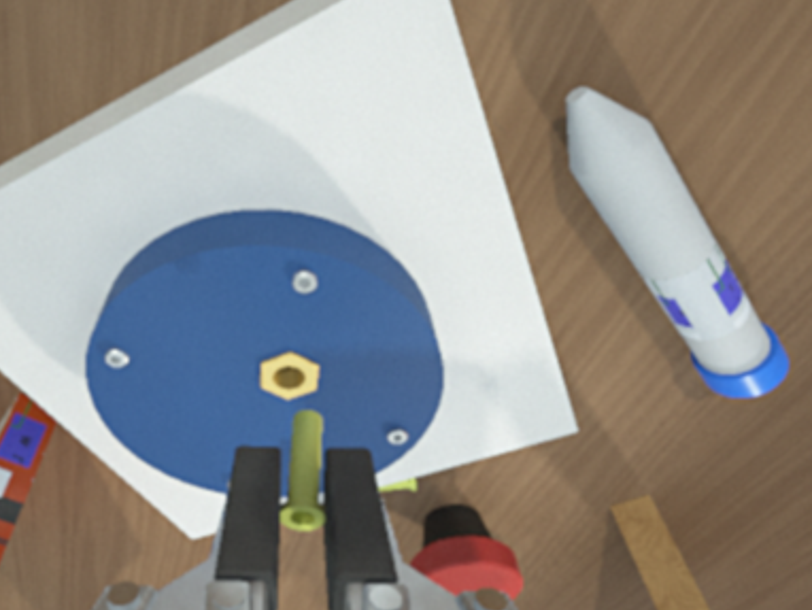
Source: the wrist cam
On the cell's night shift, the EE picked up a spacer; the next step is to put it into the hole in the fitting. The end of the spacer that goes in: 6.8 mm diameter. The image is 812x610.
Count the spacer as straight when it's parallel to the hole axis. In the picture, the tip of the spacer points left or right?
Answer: right

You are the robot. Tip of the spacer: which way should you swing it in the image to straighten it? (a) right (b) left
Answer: b

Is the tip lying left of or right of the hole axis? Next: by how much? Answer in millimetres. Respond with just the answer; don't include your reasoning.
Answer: right, 5 mm

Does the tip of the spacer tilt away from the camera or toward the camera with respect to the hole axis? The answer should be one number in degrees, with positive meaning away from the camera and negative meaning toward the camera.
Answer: -1

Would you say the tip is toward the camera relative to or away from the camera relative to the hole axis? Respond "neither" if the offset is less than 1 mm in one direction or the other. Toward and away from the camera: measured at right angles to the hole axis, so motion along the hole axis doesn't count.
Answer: toward

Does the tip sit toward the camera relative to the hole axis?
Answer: yes
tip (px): [307, 419]
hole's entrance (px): [289, 378]
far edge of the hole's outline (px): [289, 389]
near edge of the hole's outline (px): [288, 365]
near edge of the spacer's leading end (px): [307, 409]
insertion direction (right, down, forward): [0.01, -0.65, 0.76]
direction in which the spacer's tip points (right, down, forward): [0.06, -0.66, 0.75]
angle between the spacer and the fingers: 20°
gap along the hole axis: 18 mm
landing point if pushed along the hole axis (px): [306, 366]
